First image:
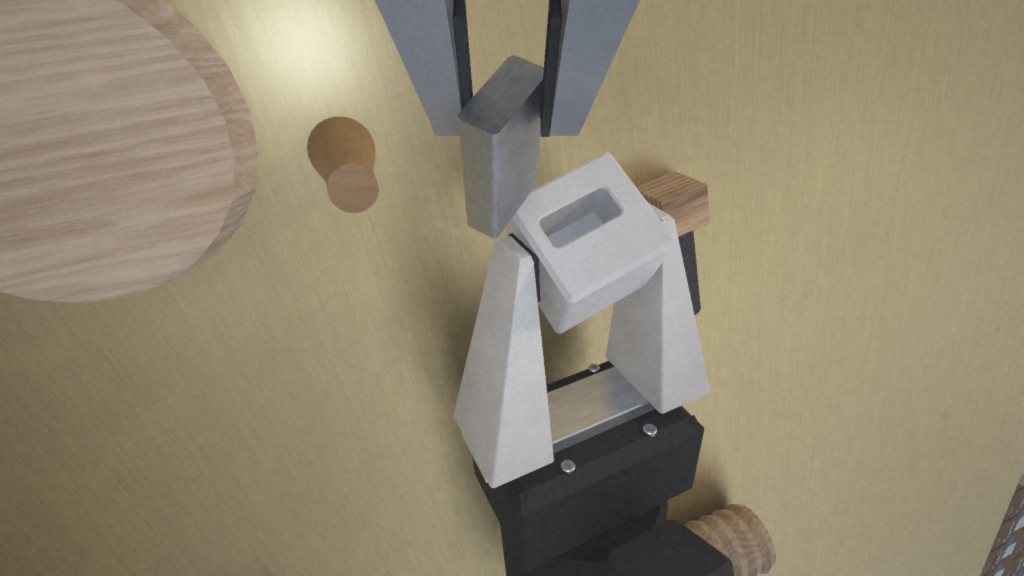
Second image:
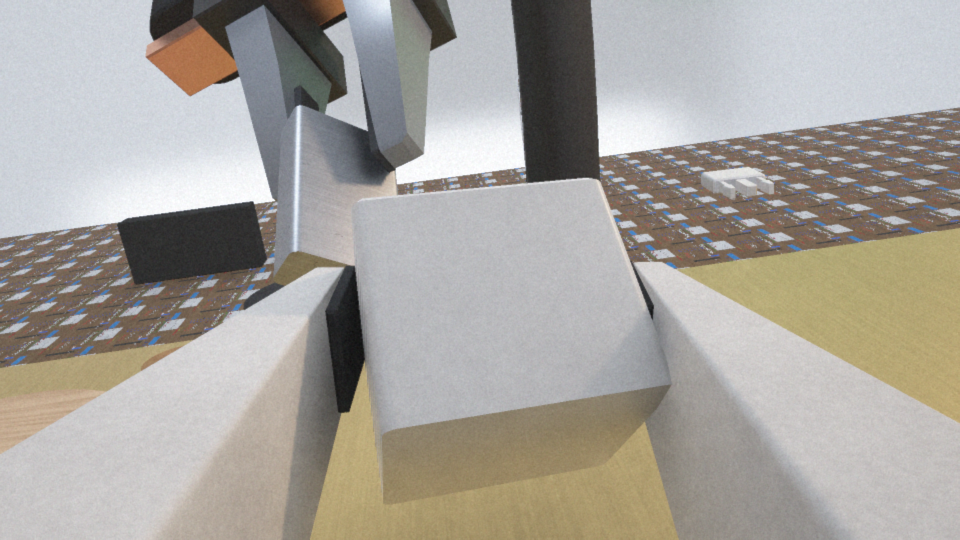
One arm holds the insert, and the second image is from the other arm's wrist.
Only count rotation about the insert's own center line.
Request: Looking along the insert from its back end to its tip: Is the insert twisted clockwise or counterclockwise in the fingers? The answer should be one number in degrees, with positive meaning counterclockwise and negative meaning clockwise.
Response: -31

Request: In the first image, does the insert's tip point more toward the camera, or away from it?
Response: away

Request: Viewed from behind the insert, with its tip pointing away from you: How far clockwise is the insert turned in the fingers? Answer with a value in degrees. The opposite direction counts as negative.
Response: 31

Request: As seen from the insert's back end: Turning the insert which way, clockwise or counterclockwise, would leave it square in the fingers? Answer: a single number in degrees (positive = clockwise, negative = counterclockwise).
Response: -31
